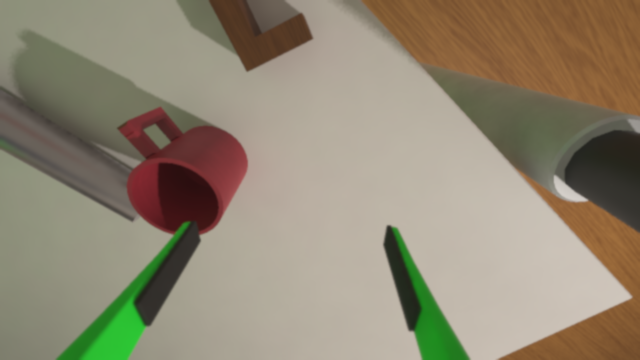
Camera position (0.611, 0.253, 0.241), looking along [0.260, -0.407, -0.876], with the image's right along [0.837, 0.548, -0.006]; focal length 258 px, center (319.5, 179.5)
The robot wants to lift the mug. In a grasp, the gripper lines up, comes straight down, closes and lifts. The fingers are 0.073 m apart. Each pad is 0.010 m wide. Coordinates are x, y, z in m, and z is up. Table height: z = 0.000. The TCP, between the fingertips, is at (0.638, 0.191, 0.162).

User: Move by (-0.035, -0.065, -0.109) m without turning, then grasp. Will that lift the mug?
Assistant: Yes.

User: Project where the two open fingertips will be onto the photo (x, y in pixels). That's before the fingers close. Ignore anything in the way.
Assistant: (185, 176) and (273, 179)
